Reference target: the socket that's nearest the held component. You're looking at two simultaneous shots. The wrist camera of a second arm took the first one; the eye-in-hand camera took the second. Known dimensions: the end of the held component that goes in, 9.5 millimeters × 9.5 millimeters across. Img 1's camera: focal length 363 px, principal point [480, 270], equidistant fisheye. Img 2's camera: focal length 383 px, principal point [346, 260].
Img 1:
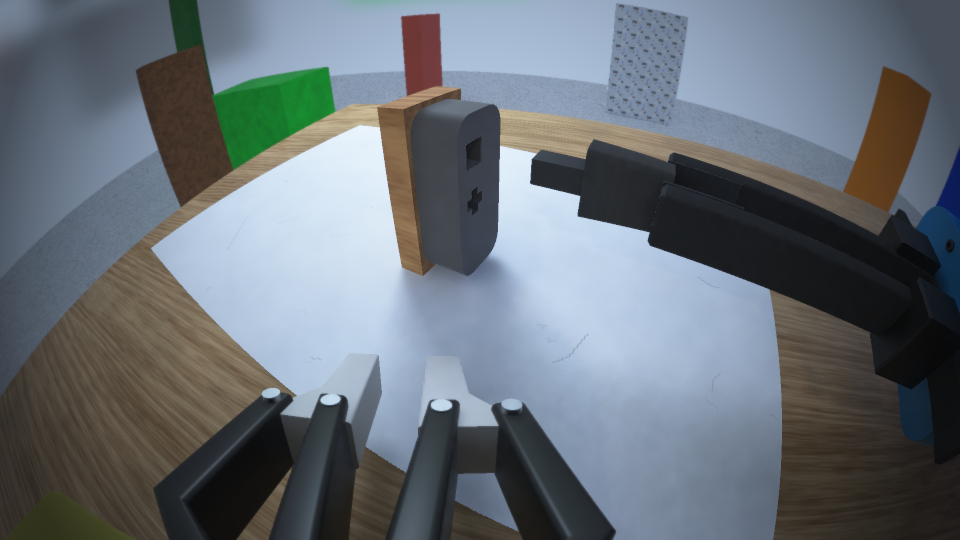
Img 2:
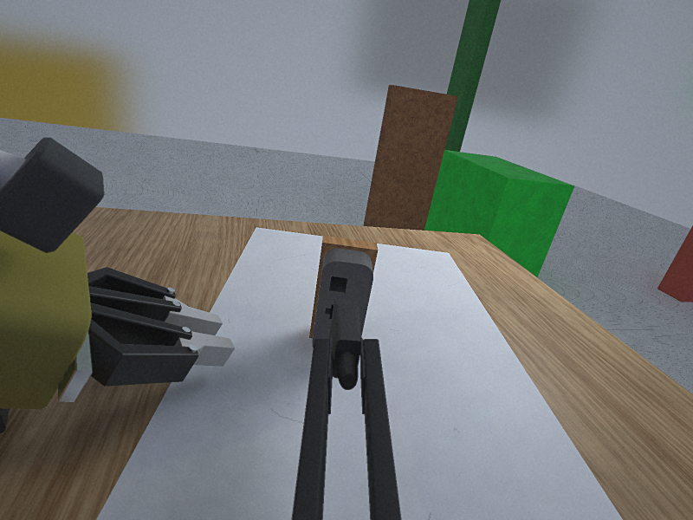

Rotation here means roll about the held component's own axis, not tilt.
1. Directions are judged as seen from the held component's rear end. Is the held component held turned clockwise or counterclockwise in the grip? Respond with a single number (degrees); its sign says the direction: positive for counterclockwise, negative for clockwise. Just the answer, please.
-8
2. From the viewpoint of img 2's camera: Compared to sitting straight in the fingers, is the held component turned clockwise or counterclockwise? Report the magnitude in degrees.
8 deg clockwise
